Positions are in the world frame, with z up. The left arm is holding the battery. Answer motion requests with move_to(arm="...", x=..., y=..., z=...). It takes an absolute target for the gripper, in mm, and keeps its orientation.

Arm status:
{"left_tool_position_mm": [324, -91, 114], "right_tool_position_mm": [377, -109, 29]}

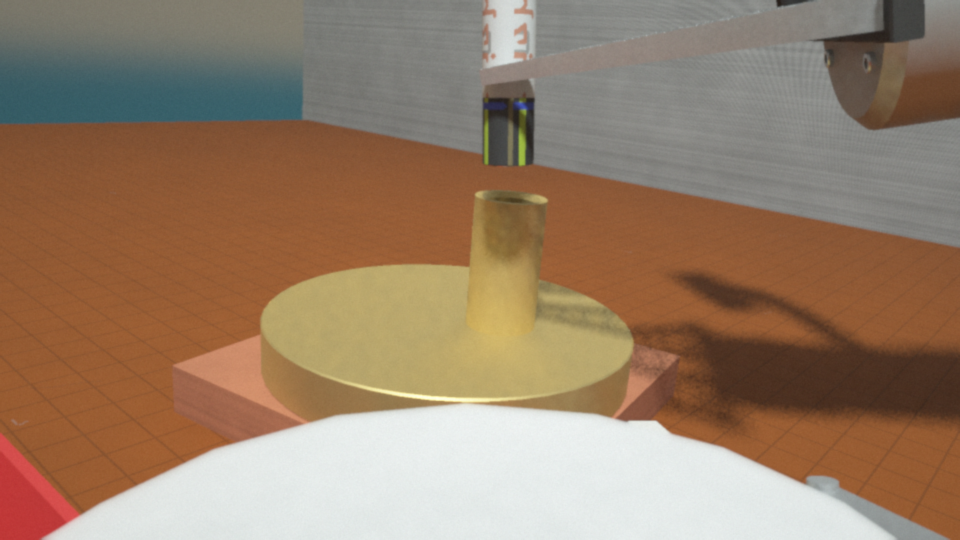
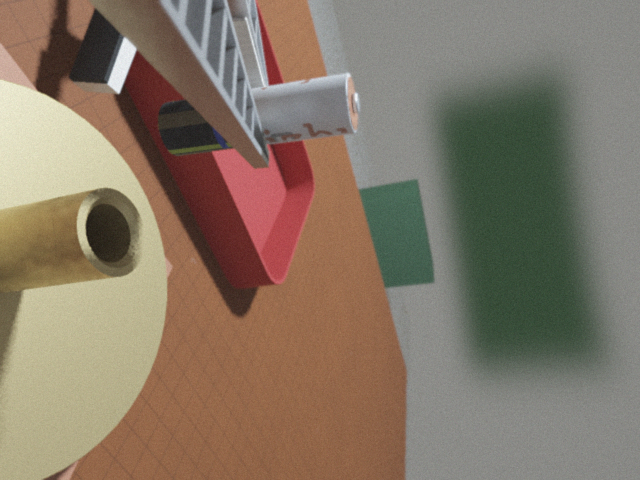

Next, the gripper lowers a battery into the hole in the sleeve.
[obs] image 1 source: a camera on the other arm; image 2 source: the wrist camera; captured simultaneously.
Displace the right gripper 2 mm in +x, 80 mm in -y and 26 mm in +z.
move_to(arm="right", x=379, y=-189, z=55)
